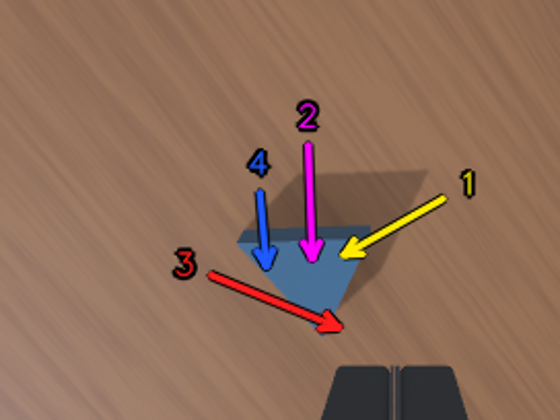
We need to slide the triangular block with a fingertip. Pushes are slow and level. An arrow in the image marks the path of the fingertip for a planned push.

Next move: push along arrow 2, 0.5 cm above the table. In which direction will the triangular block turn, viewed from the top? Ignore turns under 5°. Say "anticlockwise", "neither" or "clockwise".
neither
